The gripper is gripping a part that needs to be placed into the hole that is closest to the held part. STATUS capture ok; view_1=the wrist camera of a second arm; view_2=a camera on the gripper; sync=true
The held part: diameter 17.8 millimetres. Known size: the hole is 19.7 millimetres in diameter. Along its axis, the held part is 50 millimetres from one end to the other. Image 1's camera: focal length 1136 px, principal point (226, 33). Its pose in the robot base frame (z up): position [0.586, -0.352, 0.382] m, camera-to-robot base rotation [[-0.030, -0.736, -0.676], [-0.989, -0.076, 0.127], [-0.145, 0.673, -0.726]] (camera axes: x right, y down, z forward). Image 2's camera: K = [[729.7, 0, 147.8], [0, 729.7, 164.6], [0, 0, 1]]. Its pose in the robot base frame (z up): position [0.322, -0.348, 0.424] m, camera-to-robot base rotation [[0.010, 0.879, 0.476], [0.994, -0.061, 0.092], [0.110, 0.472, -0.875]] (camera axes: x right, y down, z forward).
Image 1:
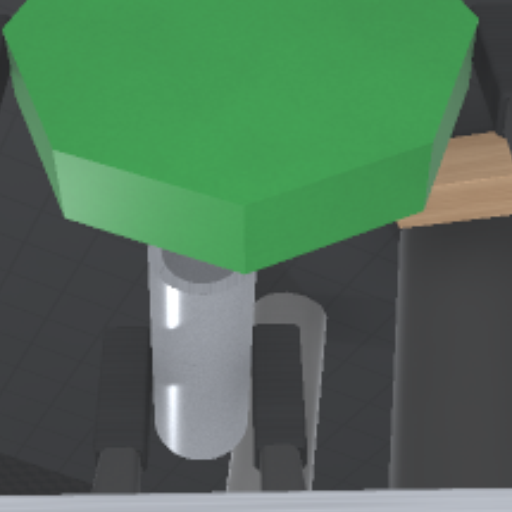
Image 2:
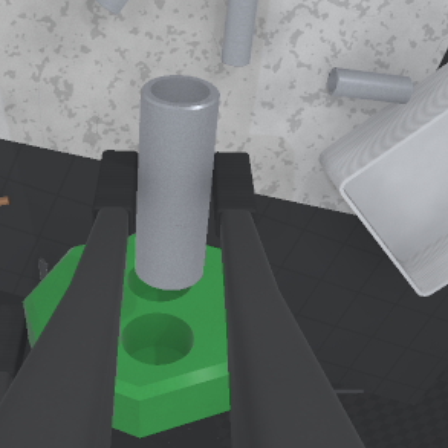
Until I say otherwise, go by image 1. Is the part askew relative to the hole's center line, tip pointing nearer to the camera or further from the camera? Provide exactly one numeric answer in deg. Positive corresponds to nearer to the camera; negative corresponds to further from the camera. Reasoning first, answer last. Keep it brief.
Tip at (202, 250)
50 mm back along its center line: (201, 417)
If it were straight, that would be at (212, 417)
The difference has a component of 0.7 px further from the camera
At about 4.73 px/mm, that's 0.7 / 4.73 = 0.1 mm
Its tail end leans asin(0.1 / 50) = 0° that way
Answer: 0
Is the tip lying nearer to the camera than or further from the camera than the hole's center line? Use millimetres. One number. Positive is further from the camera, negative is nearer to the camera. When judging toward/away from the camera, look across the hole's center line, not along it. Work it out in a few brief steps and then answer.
Image 1: tip at (202, 250), hole at (216, 177)
Image 2: tip at (169, 267), hole at (157, 337)
Let g be the gap along the axis, d the offset away from image 1's camera, and s the offset to the right in image 1
s ≈ -2.7 mm
In image 1 it looks 11.6 mm out along the axis: 0.68 g - 0.74 d - 0.01 s = 11.6
In image 2 it looks 17.7 mm out along the axis: 0.72 g + 0.69 d + 0.05 s = 17.7
Solving: g = 21.1 mm, d = 3.8 mm
Answer: 3.8
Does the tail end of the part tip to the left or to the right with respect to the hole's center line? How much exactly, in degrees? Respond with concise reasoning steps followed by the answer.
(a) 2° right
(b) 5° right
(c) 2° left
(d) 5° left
Tip at (202, 250)
50 mm back along its center line: (201, 417)
If it were straight, that would be at (212, 417)
The difference has a component of 10.9 px to the left
At about 5.24 px/mm, that's 10.9 / 5.24 = 2.1 mm
Its tail end leans asin(2.1 / 50) = 2° that way, so its tip points to the right
Answer: c
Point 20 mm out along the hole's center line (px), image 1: (219, 262)
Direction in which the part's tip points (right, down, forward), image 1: [0.02, -0.76, -0.65]
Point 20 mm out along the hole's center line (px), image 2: (157, 279)
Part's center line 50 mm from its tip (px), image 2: (180, 91)
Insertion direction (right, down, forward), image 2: [0.01, 0.86, 0.51]
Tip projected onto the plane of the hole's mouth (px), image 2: (168, 328)
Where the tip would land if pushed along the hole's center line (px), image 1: (197, 159)
